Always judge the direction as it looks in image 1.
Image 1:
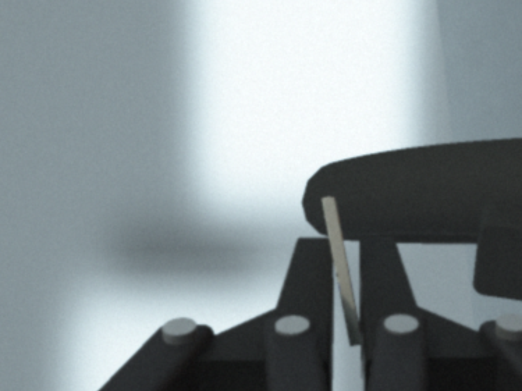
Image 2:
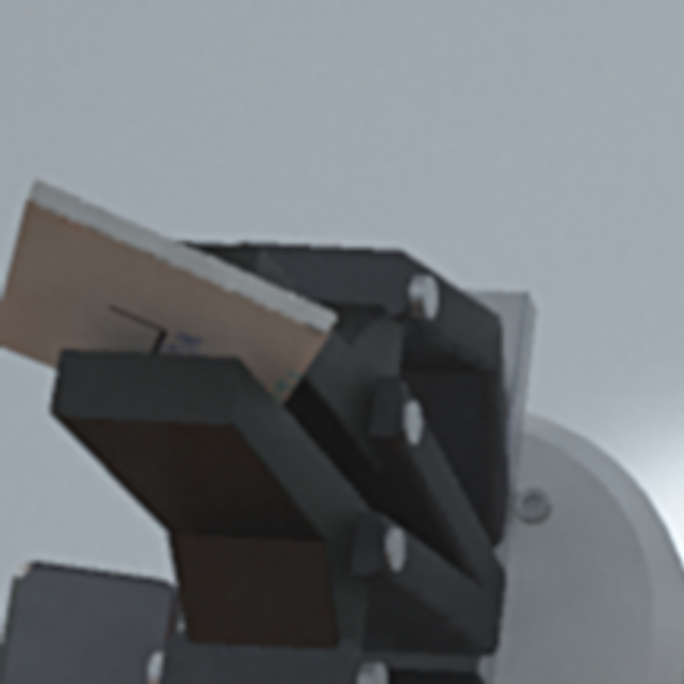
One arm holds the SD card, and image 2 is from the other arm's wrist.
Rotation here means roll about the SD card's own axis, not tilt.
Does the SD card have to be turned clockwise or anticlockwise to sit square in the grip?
Clockwise

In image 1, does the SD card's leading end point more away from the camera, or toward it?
Away

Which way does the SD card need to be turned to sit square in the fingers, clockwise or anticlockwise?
Clockwise
